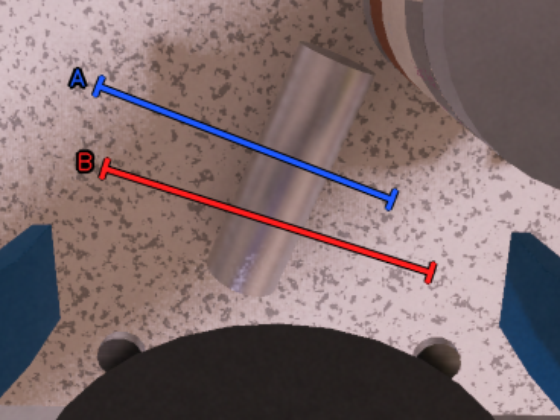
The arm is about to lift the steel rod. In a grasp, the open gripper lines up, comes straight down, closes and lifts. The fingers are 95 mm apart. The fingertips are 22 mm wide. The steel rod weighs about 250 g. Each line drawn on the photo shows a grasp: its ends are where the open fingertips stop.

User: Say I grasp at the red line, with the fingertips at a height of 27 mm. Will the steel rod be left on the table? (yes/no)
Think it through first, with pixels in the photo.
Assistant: Open fingertips: (104, 168) and (430, 272)
Way in: clear.
Between the pads: nothing. They close 4 mm short of it.
Answer: yes
